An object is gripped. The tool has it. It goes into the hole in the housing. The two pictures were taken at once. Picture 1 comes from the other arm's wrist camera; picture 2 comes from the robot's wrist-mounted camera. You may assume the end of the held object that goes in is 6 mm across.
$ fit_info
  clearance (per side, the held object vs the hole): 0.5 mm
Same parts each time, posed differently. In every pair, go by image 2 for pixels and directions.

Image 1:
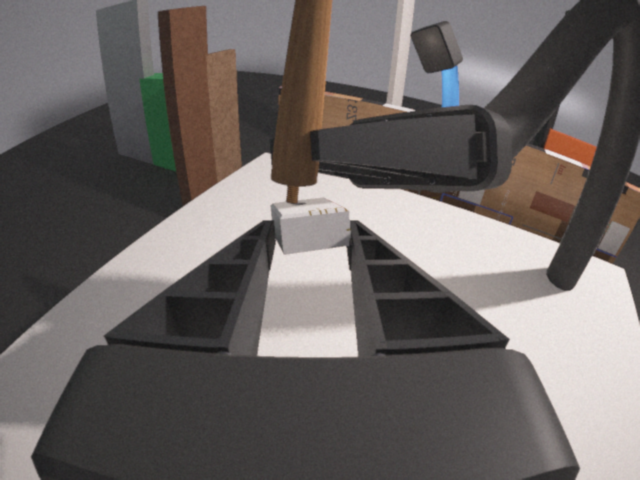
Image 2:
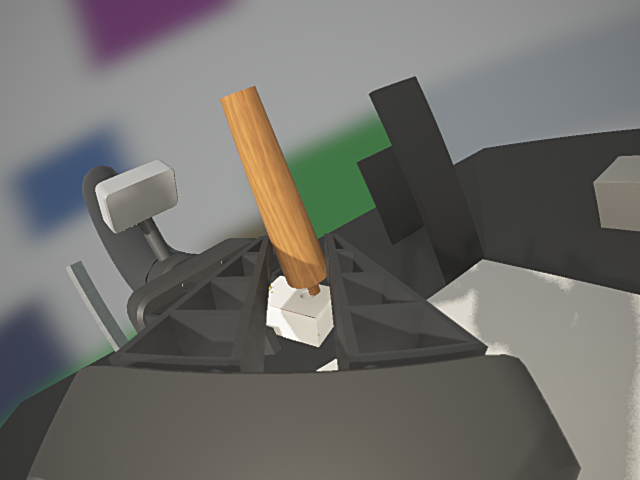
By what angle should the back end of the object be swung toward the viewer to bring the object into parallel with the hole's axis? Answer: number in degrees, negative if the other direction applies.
-1
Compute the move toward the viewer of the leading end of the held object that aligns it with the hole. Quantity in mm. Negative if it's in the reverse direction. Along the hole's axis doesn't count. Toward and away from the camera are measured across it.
0.3
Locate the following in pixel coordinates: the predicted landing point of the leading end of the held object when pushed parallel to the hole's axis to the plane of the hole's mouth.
(315, 293)

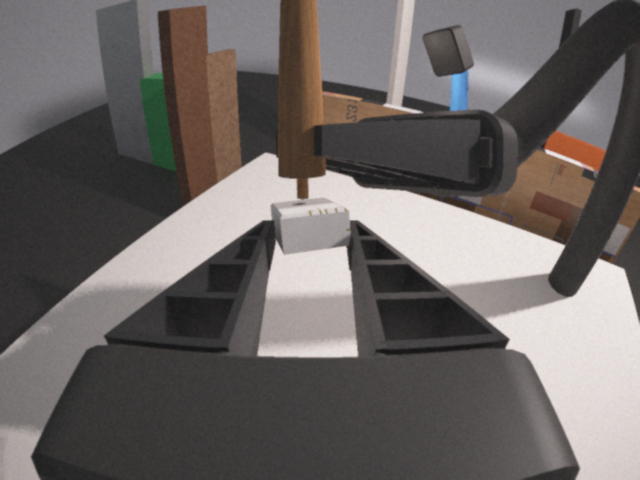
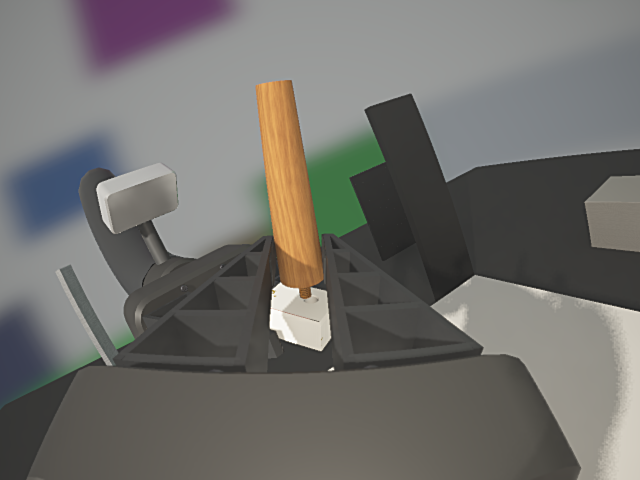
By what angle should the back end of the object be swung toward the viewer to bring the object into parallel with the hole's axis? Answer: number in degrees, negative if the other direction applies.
1
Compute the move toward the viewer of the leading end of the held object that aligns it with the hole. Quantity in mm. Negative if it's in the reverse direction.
-1.3
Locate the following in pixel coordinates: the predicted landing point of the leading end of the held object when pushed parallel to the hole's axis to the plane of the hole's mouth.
(306, 300)

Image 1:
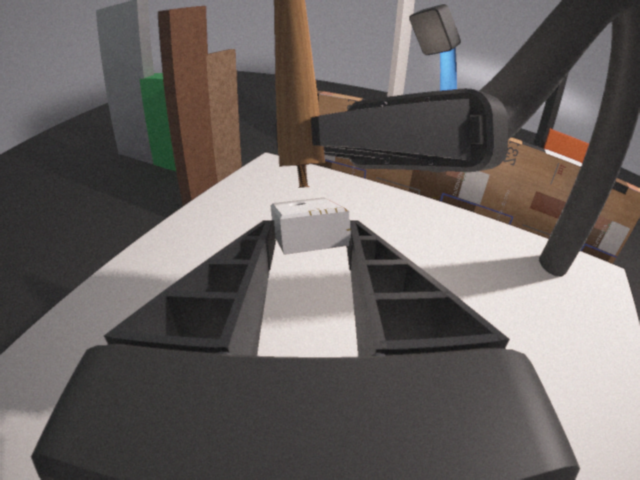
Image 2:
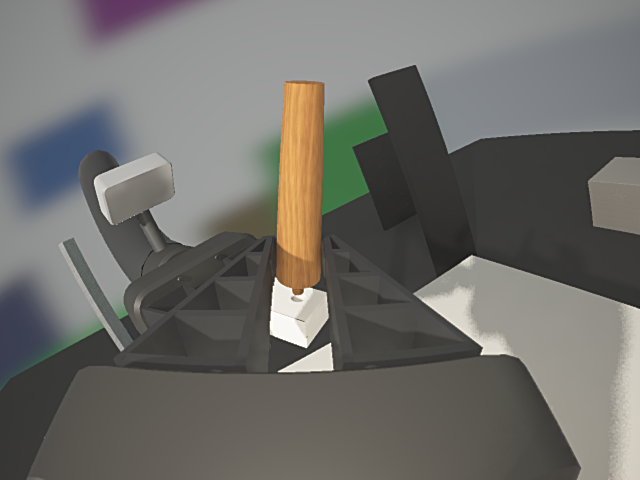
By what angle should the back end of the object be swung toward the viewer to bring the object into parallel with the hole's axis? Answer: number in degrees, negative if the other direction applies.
-3
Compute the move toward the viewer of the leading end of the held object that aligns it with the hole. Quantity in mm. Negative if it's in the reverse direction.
-4.8
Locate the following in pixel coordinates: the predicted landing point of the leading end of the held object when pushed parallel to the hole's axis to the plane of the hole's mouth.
(298, 303)

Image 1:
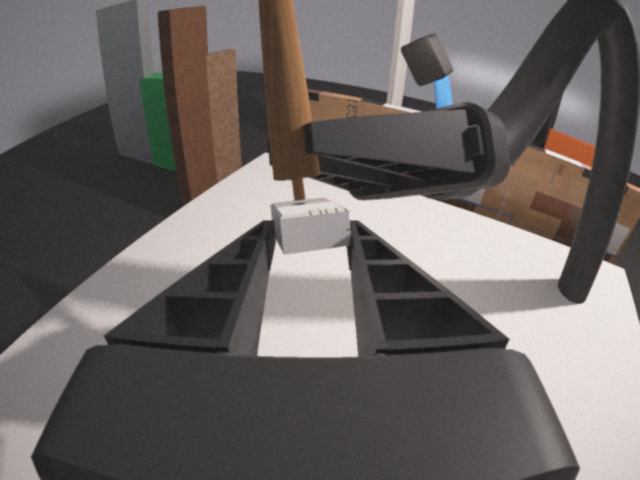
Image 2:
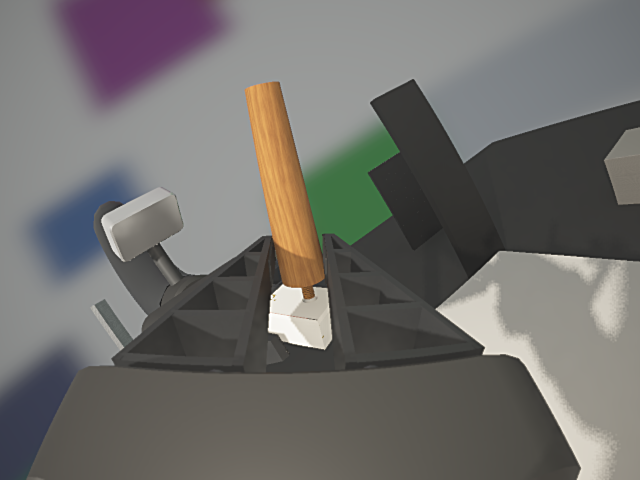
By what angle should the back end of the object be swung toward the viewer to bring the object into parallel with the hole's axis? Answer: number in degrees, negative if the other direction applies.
4
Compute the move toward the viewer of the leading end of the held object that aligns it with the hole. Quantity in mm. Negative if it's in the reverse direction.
-1.5
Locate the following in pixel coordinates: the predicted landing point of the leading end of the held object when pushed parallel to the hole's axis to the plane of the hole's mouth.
(310, 300)

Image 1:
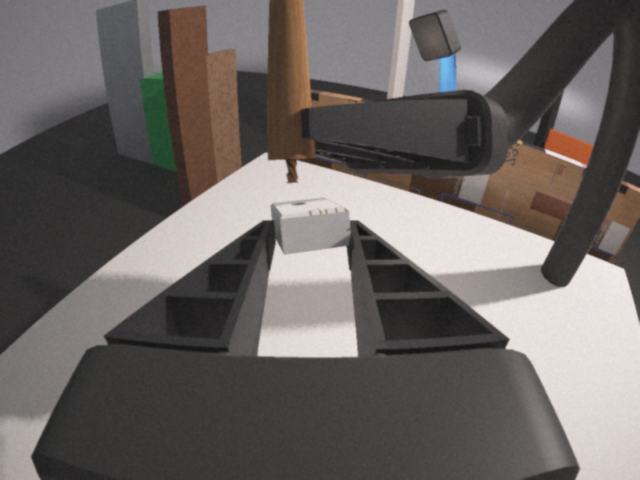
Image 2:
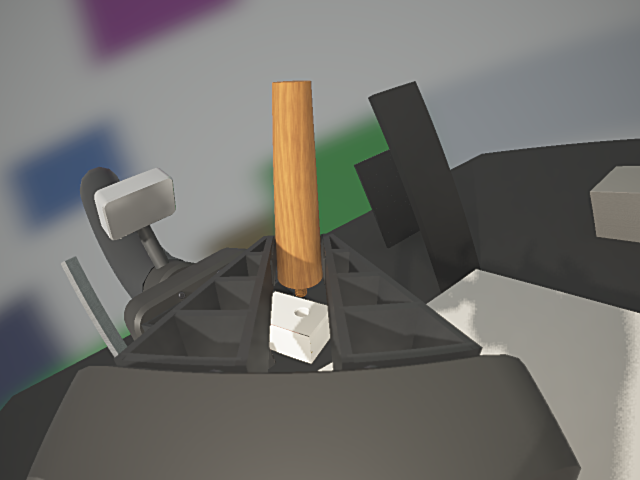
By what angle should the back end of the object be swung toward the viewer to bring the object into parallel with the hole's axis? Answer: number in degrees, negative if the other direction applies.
-3
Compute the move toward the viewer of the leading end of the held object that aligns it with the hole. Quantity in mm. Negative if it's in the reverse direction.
2.0
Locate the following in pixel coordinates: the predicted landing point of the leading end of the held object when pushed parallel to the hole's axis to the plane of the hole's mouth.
(302, 309)
